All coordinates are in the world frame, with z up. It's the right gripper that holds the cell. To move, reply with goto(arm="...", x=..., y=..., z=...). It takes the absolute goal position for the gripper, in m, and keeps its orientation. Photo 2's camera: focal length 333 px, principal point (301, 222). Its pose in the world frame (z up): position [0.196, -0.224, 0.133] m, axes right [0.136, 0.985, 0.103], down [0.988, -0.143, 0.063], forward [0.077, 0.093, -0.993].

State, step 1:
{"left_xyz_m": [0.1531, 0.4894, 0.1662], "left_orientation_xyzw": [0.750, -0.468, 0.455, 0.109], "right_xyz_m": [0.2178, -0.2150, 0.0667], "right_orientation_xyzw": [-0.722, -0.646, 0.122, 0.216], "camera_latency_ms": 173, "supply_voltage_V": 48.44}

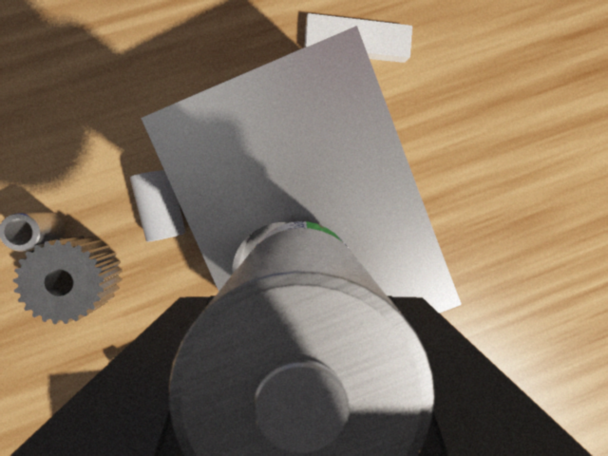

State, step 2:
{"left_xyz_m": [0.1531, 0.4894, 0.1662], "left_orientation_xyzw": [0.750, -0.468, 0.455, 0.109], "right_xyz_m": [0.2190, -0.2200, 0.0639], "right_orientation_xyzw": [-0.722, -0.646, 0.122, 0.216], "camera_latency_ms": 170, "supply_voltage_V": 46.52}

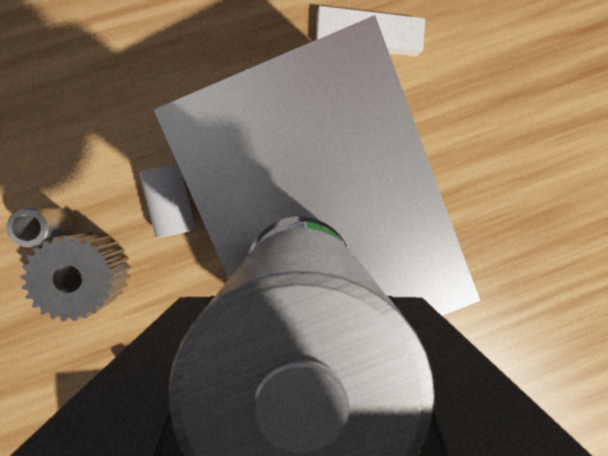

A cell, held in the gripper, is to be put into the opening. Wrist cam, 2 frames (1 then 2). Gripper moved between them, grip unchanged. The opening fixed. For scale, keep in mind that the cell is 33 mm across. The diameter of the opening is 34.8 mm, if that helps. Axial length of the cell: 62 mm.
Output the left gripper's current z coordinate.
0.1662 m

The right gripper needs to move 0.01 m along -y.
goto(arm="right", x=0.2190, y=-0.2300, z=0.0639)
